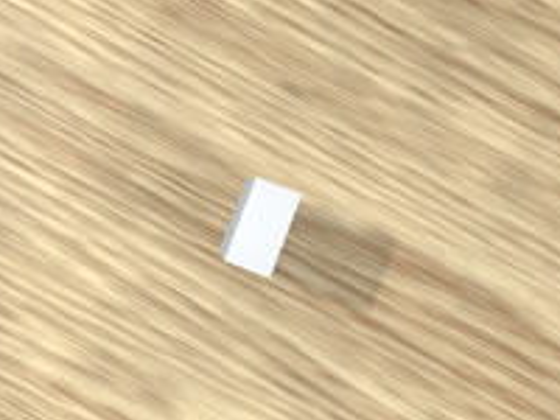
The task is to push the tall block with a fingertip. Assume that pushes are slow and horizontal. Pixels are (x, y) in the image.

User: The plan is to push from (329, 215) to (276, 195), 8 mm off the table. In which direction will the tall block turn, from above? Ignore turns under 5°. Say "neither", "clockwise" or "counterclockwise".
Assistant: counterclockwise
